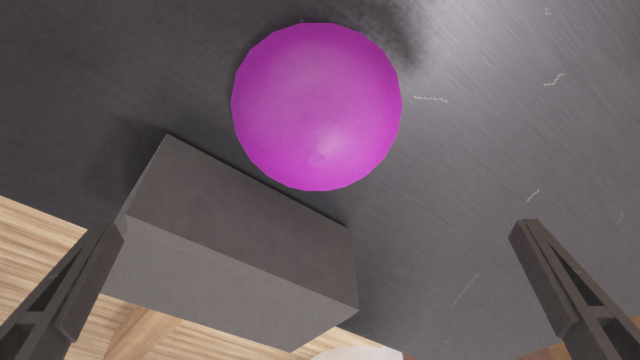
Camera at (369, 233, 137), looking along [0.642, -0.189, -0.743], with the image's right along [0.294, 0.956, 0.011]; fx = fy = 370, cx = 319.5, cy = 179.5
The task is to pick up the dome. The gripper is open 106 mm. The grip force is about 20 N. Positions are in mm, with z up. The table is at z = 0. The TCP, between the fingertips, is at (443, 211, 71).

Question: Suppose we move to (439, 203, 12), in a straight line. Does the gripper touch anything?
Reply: No.

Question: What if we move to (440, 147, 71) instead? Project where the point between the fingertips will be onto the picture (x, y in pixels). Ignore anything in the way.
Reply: (109, 265)
